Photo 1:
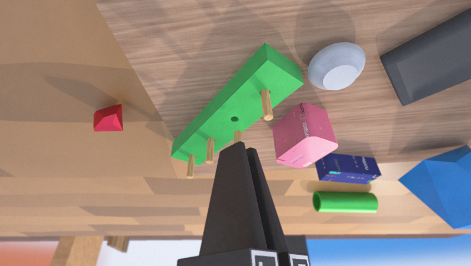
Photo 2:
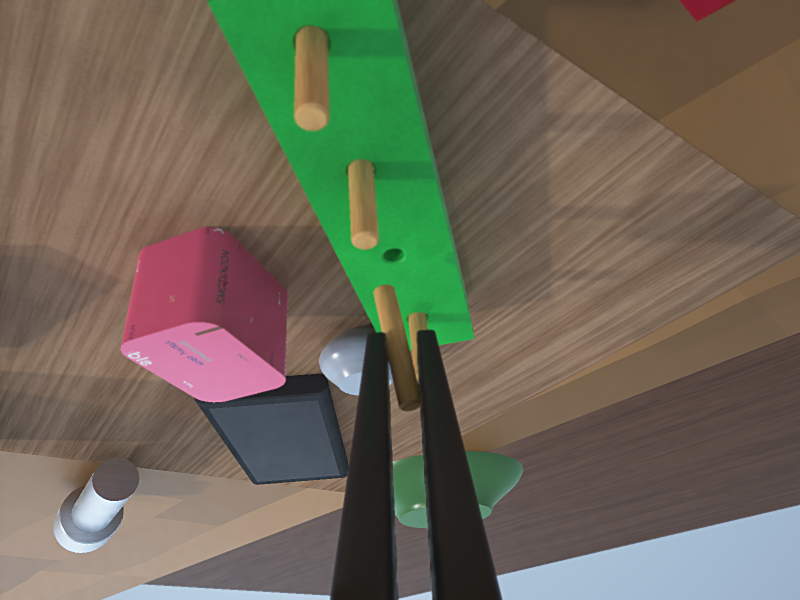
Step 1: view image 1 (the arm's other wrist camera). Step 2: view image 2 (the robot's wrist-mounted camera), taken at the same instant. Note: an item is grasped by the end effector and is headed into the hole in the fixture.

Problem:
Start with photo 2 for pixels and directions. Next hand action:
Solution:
Tilt the item's tail end 7° left, pivoting on its leading end. Shift the item 3 mm right. Then guide it straight in.
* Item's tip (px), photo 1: (238, 132)
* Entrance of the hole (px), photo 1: (234, 119)
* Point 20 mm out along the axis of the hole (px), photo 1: (235, 145)
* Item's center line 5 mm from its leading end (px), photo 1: (238, 138)
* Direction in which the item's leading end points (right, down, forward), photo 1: [0.05, -0.75, 0.66]
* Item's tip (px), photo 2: (383, 289)
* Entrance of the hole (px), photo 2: (393, 256)
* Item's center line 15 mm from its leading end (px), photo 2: (396, 345)
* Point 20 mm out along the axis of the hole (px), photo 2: (400, 328)
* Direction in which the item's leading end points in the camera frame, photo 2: [-0.20, -0.83, 0.53]
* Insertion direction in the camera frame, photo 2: [-0.08, -0.83, 0.55]
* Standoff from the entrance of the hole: 9 mm
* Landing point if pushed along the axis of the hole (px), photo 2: (381, 258)
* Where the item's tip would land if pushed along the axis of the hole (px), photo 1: (238, 121)
